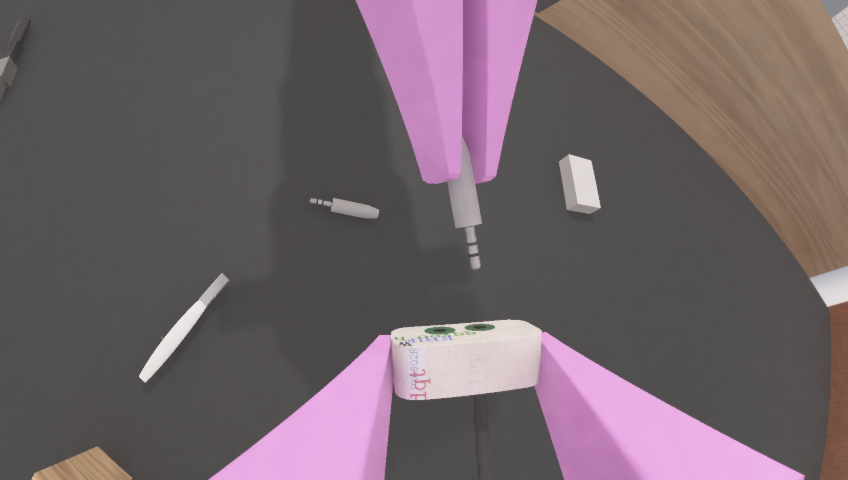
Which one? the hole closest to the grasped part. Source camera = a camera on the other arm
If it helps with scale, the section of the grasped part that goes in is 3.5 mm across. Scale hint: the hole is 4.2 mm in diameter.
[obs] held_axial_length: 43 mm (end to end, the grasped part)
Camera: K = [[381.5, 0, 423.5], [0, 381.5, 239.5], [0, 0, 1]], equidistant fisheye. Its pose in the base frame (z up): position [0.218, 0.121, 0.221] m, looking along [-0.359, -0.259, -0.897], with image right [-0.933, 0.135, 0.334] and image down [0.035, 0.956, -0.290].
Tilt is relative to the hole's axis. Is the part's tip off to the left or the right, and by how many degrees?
The right, 8°

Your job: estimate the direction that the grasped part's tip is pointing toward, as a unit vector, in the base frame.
[-0.16, 0.94, -0.31]

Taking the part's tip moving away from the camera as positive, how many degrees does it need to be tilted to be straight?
-6°

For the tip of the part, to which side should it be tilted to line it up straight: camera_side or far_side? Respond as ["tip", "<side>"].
["tip", "camera_side"]

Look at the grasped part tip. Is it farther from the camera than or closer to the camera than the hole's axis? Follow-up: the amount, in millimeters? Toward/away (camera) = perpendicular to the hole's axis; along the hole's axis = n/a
farther, 1 mm

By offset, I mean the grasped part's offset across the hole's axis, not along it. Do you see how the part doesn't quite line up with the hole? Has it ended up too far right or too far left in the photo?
It's ended up too far left.

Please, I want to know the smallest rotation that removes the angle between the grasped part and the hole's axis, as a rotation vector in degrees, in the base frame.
[1, -3, -9]

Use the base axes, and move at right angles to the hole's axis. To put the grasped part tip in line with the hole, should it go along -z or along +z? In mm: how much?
+z, 2 mm

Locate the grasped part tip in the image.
(475, 268)

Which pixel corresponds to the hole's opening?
(479, 327)

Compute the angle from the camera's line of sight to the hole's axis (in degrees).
76 degrees

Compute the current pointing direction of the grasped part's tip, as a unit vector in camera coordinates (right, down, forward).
[0.18, 0.98, 0.09]

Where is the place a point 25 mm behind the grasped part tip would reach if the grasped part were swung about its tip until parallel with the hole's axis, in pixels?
(473, 190)
